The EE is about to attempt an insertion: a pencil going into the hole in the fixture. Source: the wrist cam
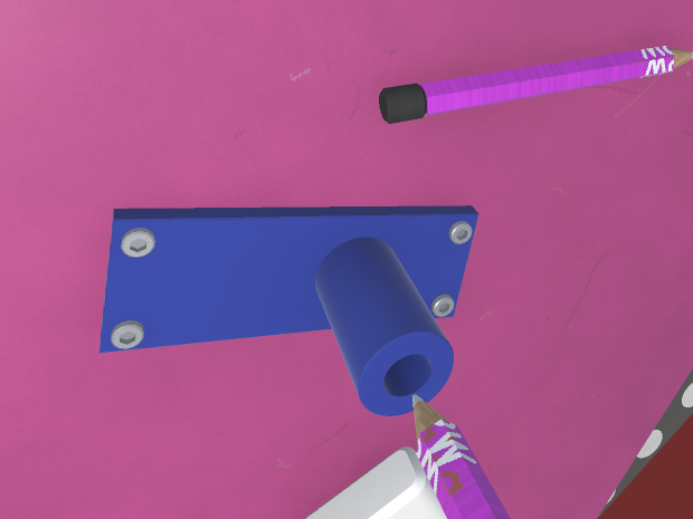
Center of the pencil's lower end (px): (414, 396)
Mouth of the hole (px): (408, 375)
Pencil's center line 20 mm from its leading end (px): (448, 461)
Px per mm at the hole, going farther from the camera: 3.1
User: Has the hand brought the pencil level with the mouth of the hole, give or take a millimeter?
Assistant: No
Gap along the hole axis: 5.8 mm
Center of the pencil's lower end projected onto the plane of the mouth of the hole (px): (405, 378)
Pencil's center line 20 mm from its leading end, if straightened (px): (448, 464)
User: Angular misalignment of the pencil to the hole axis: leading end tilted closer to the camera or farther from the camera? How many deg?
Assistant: 2.2 degrees farther
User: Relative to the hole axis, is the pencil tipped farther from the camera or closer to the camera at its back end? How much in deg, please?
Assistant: 2.2 degrees closer
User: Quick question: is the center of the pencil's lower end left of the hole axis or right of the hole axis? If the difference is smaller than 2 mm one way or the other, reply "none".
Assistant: none
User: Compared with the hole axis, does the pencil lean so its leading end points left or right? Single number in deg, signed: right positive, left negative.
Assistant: -0.9
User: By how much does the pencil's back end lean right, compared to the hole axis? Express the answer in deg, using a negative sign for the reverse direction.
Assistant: 0.9
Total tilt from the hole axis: 2.4 degrees
